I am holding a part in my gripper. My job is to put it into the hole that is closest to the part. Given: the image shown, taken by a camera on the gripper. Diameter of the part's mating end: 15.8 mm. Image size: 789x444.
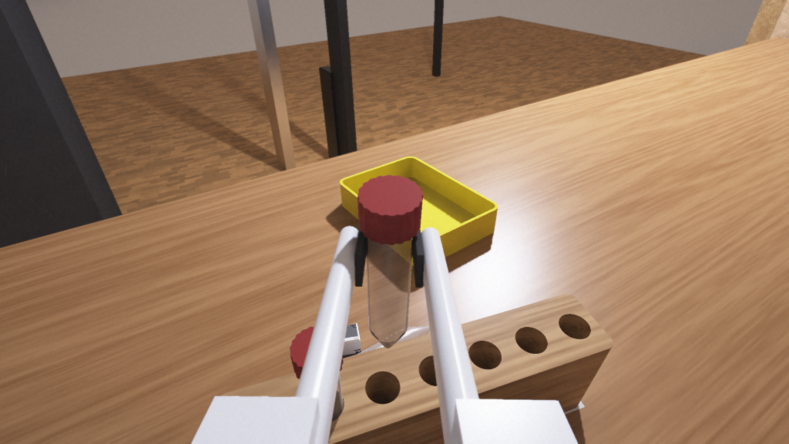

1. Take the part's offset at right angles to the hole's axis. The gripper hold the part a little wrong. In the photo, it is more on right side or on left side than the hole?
Right side
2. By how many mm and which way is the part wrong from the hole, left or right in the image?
2.3 mm right
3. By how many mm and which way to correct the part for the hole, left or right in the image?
2.3 mm left
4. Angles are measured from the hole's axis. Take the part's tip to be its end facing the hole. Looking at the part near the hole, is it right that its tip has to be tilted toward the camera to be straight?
Yes
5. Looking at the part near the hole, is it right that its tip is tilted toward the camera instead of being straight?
No
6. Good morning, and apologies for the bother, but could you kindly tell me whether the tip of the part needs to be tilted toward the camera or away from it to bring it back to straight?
Toward
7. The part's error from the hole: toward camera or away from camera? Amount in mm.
Away from camera, 2.3 mm.
